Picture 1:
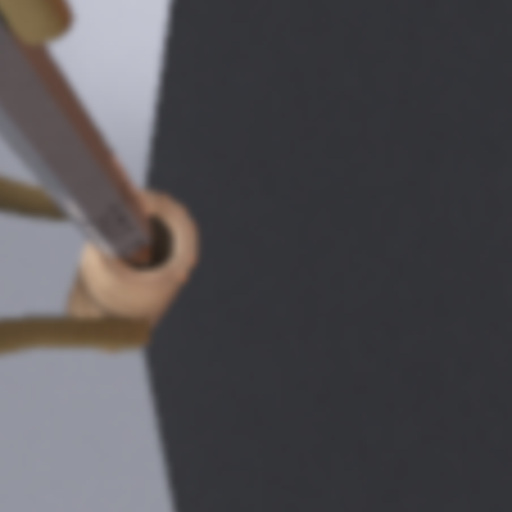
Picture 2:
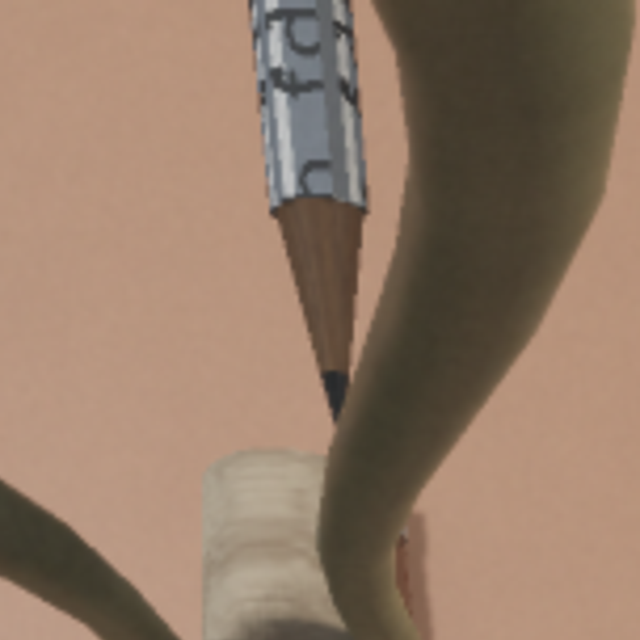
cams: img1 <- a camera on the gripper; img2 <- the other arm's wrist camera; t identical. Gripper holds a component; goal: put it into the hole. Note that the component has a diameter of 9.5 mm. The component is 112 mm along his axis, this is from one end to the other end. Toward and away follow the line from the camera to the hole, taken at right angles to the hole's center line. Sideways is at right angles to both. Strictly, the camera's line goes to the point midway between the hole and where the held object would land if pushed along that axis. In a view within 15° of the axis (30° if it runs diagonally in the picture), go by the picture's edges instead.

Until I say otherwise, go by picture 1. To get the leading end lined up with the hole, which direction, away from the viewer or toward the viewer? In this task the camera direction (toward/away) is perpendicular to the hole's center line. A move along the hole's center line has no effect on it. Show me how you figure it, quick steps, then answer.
Picture 1: leading end at [146, 262], hole at [145, 240]
Picture 2: leading end at [339, 426], hole at [290, 490]
Let g be the gap along the axis, d the offset away from picture 1's camera, and s the offset to the right in picture 1
s ≈ 1.6 mm
In picture 1 it looks -2.9 mm out along the axis: 0.32 g + 0.95 d - 0.01 s = -2.9
In picture 2 it looks 6.3 mm out along the axis: 0.89 g - 0.32 d - 0.33 s = 6.3
Solving: g = 5.9 mm, d = -5.0 mm
=> away

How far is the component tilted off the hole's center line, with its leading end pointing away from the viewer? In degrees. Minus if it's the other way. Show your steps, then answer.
Leading end at [146, 262]
50 mm back along its center line: [64, 150]
If it were straight, that would be at [206, 149]
The difference has a component of 59.3 px toward the viewer
At about 7.93 px/mm, that's 59.3 / 7.93 = 7.5 mm
Its rear end leans asin(7.5 / 50) = 9° that way, so its leading end points away from the viewer
=> 9

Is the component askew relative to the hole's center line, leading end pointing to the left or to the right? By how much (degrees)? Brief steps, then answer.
Leading end at [146, 262]
50 mm back along its center line: [64, 150]
If it were straight, that would be at [206, 149]
The difference has a component of 126.1 px to the left
At about 8.82 px/mm, that's 126.1 / 8.82 = 14.3 mm
Its rear end leans asin(14.3 / 50) = 17° that way, so its leading end points to the right
=> 17° right
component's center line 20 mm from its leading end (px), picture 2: [318, 199]
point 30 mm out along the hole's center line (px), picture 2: [287, 206]
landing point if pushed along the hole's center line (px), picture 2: [340, 483]
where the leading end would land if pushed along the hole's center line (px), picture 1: [141, 272]
